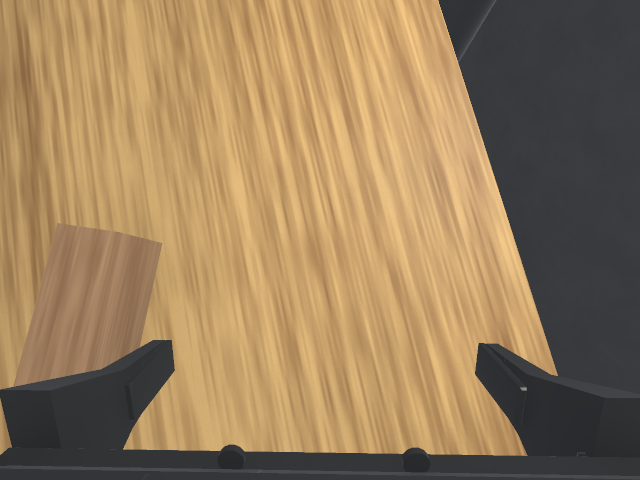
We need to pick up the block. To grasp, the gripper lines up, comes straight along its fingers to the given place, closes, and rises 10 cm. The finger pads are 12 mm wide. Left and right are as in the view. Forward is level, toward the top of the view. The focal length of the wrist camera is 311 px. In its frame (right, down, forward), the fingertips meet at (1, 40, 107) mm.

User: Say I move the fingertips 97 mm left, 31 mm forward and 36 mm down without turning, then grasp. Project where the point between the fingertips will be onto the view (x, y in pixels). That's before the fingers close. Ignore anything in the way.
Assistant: (120, 270)

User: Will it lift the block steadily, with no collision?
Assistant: Yes.
